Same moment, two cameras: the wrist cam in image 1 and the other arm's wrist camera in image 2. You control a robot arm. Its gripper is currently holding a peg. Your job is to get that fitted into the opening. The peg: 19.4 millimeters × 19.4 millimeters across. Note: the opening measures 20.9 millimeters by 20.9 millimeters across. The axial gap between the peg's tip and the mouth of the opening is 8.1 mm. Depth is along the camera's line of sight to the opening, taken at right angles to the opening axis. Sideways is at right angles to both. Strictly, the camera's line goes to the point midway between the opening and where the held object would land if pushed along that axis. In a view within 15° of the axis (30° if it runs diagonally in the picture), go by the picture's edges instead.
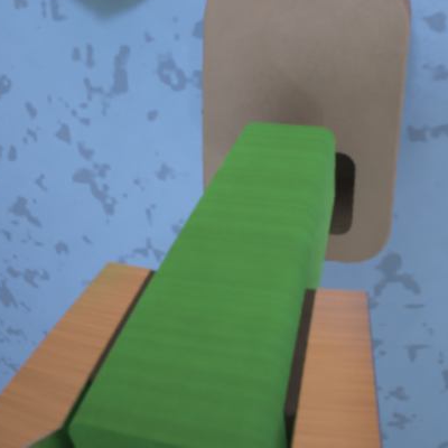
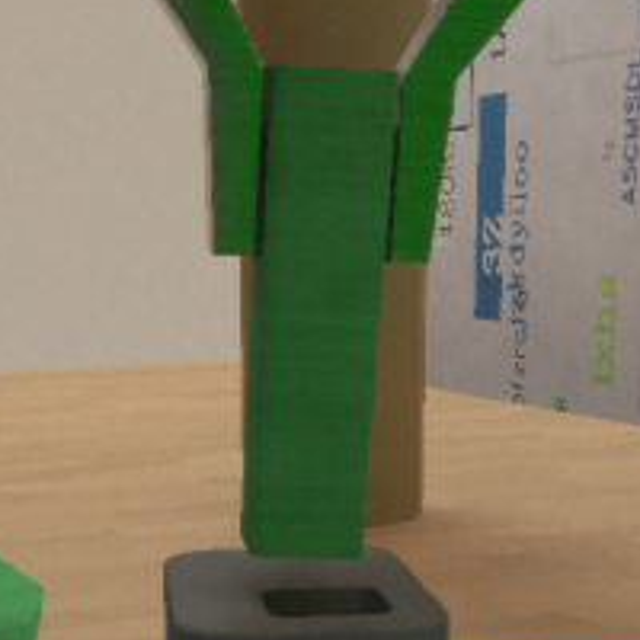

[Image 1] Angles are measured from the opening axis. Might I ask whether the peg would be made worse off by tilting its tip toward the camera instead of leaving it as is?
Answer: Yes

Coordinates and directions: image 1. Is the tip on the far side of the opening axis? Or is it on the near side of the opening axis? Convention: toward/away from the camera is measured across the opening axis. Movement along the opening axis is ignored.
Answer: Near side

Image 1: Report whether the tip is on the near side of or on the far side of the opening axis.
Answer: Near side

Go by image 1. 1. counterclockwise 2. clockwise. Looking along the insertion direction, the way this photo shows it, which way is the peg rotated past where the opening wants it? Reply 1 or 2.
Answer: 1

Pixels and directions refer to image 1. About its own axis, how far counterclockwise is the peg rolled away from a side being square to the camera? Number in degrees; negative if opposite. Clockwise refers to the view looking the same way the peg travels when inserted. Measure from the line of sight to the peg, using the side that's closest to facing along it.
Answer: +19

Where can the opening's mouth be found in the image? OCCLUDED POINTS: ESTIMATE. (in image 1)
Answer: x=308, y=191

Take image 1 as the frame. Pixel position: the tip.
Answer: x=288, y=167

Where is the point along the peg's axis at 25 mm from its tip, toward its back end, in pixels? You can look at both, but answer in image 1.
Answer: x=265, y=230

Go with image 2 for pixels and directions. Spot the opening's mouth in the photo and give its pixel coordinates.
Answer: x=324, y=601

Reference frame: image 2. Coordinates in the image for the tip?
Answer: x=299, y=544

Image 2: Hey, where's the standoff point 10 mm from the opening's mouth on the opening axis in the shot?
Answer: x=324, y=543

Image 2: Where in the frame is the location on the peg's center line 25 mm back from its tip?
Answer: x=308, y=399

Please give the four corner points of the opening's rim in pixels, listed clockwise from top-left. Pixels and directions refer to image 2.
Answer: x=256, y=590, x=375, y=585, x=397, y=613, x=269, y=618

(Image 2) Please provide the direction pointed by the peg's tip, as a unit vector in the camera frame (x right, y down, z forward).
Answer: [-0.04, 0.95, 0.32]

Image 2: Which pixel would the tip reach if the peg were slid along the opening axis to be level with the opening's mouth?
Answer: x=300, y=590

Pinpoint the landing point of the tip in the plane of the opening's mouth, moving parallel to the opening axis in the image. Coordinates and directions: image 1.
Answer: x=296, y=154

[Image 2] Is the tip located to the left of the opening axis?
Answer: Yes

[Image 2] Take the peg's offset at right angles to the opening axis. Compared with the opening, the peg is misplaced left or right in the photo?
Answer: Left
